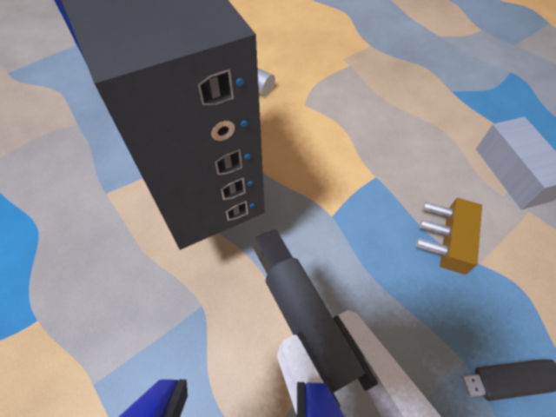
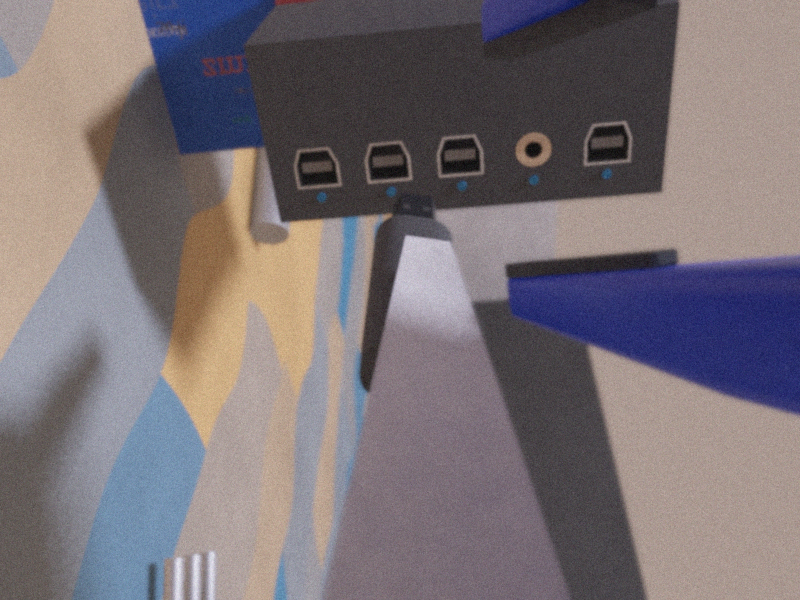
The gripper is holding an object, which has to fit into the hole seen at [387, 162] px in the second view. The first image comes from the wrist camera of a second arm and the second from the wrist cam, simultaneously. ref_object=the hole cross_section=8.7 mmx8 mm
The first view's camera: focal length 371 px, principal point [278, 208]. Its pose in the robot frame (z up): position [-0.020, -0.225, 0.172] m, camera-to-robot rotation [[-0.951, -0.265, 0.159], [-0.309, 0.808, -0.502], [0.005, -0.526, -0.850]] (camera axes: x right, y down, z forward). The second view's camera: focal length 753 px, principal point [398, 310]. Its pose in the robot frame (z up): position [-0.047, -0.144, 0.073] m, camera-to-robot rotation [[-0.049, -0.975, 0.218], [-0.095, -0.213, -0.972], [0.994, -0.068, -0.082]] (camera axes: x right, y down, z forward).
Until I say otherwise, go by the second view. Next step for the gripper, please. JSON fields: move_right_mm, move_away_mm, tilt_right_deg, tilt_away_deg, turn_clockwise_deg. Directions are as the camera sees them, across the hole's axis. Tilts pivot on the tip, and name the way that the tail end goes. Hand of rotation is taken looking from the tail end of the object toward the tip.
{"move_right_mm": -5.9, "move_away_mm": 1.3, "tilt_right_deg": 0, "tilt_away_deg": 0, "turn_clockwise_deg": -14}
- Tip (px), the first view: [263, 238]
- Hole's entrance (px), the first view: [233, 190]
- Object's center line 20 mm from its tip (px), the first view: [293, 291]
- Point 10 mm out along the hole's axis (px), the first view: [244, 210]
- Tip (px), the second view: [414, 212]
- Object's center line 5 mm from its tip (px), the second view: [413, 224]
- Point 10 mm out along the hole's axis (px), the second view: [385, 181]
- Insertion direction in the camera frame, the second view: [0.03, -0.55, 0.84]
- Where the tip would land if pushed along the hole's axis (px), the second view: [415, 158]
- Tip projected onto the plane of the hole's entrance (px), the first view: [231, 180]
